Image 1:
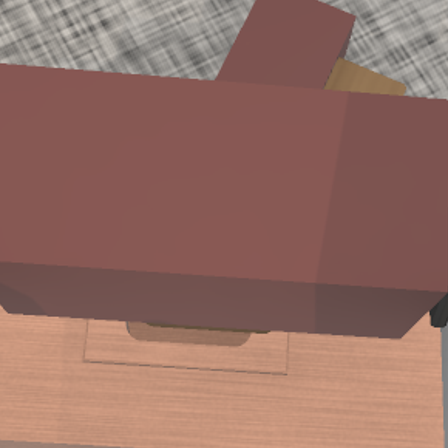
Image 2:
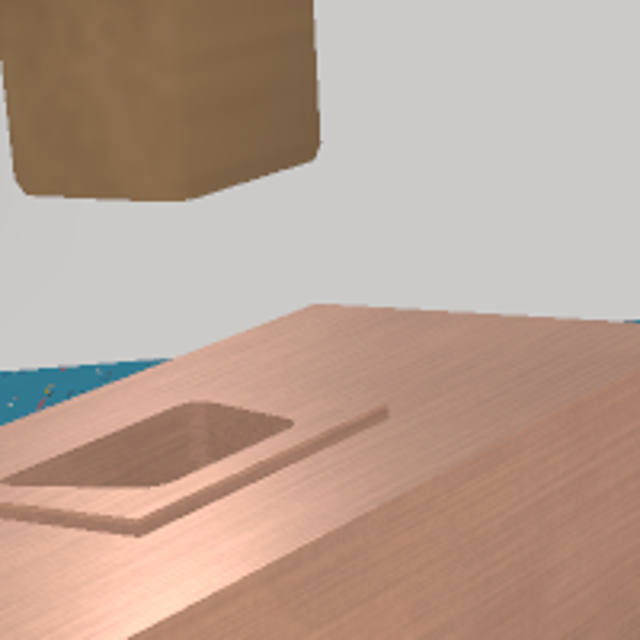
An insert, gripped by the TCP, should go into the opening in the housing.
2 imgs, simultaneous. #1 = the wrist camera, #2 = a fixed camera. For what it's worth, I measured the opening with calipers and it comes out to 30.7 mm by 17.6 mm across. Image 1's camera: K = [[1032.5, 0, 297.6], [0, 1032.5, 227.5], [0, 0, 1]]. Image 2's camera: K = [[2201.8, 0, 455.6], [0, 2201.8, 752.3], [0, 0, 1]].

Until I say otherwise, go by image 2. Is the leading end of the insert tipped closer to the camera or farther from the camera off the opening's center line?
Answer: farther

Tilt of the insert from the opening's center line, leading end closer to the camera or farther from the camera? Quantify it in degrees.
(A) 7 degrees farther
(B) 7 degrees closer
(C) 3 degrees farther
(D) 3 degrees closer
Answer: C

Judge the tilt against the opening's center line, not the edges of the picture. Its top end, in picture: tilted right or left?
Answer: right

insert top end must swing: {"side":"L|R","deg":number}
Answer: {"side":"L","deg":3}

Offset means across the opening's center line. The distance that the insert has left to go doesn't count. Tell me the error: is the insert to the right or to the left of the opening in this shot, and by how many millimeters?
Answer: To the right, 5.6 millimeters

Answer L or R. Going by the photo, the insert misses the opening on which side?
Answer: R

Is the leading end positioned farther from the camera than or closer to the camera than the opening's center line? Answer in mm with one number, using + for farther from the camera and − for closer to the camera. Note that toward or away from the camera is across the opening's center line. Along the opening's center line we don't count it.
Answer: 0.5

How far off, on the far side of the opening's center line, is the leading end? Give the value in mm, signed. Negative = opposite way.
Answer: 0.5
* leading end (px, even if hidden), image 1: (212,282)
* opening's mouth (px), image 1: (191,300)
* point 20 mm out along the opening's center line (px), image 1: (190,270)
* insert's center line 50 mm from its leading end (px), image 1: (213,194)
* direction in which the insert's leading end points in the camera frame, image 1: [-0.08, 0.28, 0.96]
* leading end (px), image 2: (185,171)
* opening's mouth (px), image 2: (163,446)
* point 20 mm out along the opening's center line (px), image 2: (134,243)
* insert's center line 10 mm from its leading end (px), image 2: (176,62)
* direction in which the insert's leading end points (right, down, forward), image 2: [0.03, 0.90, 0.45]
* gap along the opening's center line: 26.1 mm
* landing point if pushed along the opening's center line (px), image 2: (219,438)
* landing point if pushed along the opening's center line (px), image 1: (210,321)
